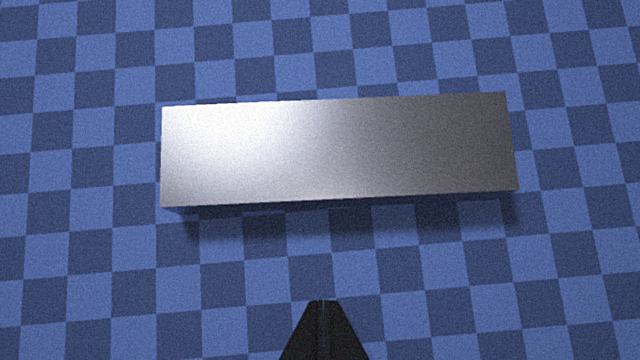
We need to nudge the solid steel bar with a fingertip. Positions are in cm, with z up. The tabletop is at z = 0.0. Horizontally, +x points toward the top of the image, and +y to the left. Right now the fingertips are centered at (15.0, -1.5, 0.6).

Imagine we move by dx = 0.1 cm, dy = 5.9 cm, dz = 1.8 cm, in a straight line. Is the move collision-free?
Yes
